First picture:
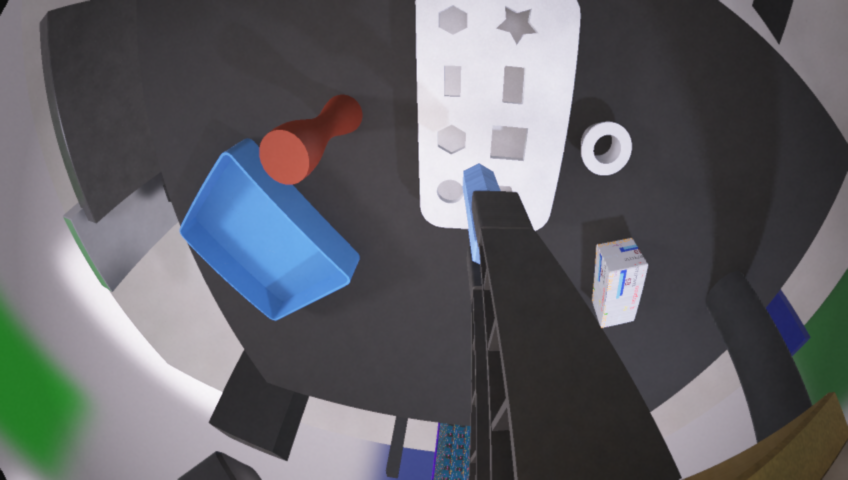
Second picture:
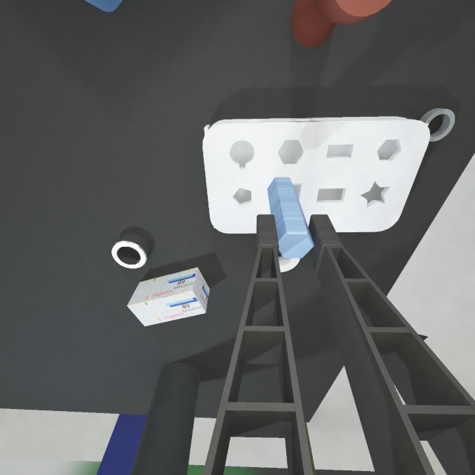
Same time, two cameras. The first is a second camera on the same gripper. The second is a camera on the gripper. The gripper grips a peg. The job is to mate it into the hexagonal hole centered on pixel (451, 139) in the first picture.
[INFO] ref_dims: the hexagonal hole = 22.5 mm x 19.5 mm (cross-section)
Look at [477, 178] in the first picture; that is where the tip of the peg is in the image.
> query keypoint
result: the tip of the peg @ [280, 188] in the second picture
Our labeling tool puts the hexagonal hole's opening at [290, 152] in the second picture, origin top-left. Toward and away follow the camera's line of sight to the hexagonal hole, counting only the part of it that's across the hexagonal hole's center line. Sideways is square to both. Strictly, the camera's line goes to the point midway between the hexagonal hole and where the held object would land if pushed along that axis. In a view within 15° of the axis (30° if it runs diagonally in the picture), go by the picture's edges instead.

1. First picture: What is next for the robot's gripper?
Swing the peg's tail end 5.5° to the left, pivoting on its leading end. Move the peg 18 mm to the left and 12 mm nearer to the camera. Then slide it straight in.
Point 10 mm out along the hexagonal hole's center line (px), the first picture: [450, 144]
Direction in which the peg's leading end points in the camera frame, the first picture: [0.02, -0.62, 0.78]
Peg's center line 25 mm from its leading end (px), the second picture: [285, 204]
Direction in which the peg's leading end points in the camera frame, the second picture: [0.02, -0.62, 0.78]
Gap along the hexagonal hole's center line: 35 mm
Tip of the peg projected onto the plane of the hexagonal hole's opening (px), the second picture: [275, 173]
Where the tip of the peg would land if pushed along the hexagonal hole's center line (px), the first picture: [476, 156]
